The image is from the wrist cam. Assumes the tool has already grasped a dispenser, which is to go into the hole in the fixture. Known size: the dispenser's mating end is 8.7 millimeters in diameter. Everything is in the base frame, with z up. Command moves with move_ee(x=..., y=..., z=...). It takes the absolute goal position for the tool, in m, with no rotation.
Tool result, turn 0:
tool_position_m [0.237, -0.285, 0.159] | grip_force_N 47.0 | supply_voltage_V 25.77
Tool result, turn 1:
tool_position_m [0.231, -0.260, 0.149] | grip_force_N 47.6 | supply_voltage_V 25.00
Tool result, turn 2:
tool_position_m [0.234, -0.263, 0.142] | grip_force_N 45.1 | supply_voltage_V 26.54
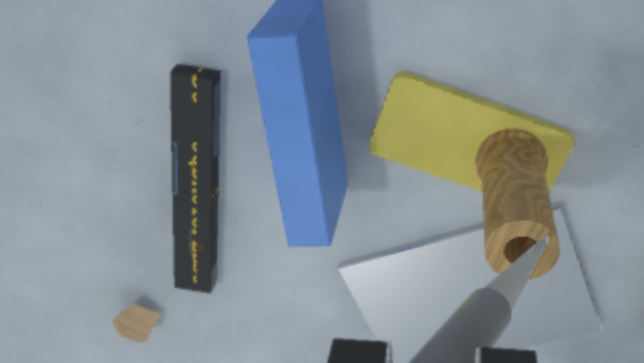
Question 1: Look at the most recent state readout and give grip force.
45.1 N
